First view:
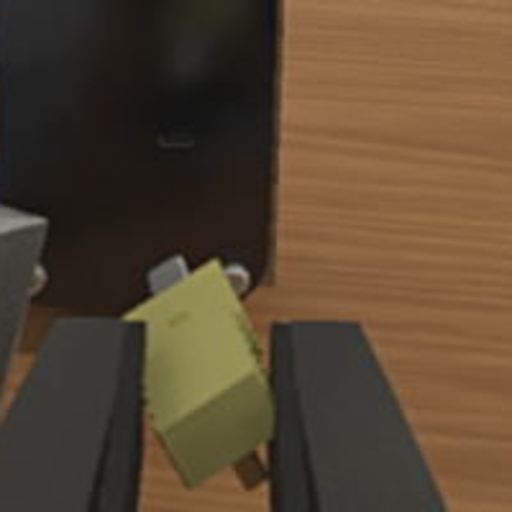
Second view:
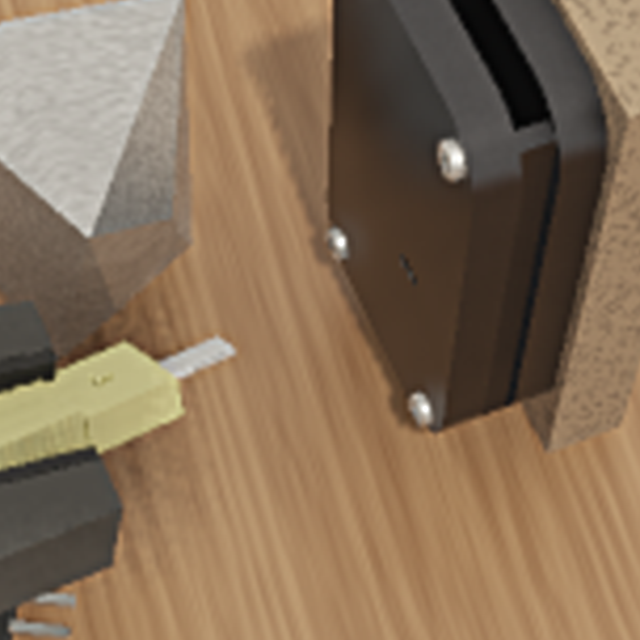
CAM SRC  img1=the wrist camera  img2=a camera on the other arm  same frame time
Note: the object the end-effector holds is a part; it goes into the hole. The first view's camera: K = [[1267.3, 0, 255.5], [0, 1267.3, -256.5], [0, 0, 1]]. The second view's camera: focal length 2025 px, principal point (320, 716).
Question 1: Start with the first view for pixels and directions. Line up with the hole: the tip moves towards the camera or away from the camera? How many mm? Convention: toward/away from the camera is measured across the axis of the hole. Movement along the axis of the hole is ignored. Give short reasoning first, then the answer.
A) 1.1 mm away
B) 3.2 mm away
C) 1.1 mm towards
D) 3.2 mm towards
The first view: tip at (165, 268), hole at (176, 140)
The second view: tip at (225, 345), hole at (408, 270)
Let g be the gap along the axis, d the offset away from the first view's camera, and s the offset to the right in the first view
s ≈ -0.2 mm
In the first view it looks 15.9 mm out along the axis: 0.48 g + 0.88 d = 15.9
In the second view it looks 27.0 mm out along the axis: 0.96 g + 0.24 d - 0.13 s = 27.0
Solving: g = 27.3 mm, d = 3.2 mm
=> D
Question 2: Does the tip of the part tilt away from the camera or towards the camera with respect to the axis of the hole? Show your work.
Tip at (165, 268)
30 mm back along its center line: (206, 385)
If it were straight, that would be at (151, 439)
The difference has a component of 49.8 px towards the camera
At about 8.27 px/mm, that's 49.8 / 8.27 = 6.0 mm
Its rear end leans asin(6.0 / 30) = 12° that way, so its tip points away from the camera
=> Away
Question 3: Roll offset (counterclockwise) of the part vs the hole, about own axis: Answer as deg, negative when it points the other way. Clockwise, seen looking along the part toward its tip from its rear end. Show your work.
Across its tip, its midline runs from (148, 278) to (181, 258)
Matched to the hole, that would run from (146, 270) to (183, 266)
So it's rolled about 28° counterclockwise
=> 28
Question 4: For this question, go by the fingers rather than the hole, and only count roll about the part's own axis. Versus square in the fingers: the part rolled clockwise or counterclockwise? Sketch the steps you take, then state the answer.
Across its tip, its midline runs from (148, 278) to (181, 258)
Square in the fingers, that would run from (146, 269) to (183, 267)
So it's rolled about 29° counterclockwise
=> Counterclockwise
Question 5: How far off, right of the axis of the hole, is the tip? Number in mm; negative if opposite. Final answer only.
-0.2
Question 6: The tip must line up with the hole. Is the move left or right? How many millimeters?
Right, 0.2 mm
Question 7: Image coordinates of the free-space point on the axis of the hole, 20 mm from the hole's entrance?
(171, 215)
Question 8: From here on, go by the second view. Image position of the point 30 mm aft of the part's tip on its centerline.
(37, 430)
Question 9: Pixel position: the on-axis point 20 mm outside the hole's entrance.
(275, 318)
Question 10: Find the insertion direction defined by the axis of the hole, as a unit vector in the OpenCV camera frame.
[0.92, -0.36, 0.16]
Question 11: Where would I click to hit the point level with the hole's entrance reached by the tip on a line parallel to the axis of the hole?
(406, 280)
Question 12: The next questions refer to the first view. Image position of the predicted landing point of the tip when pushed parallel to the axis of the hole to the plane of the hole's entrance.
(173, 159)
